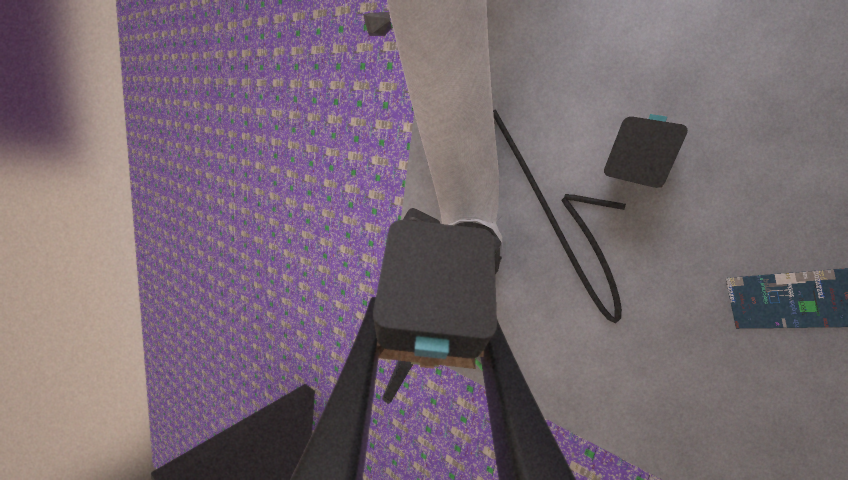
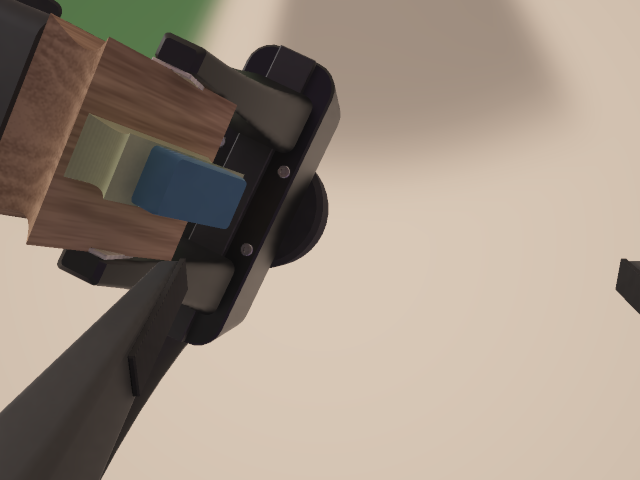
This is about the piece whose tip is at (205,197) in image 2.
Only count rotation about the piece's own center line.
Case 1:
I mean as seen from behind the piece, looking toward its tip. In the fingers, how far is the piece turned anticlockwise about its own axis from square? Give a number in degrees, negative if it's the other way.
-4
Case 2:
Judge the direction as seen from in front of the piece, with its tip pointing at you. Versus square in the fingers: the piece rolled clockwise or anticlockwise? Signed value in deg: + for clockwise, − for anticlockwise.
-4
